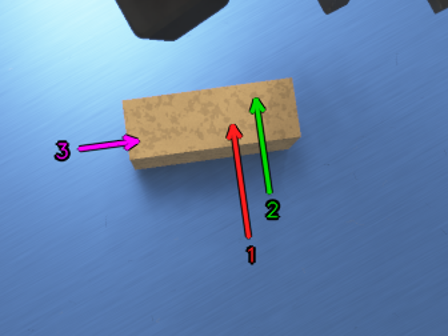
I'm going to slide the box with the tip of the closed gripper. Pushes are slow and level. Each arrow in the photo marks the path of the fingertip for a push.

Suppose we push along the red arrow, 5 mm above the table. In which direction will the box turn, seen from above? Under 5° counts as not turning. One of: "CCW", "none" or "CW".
CCW
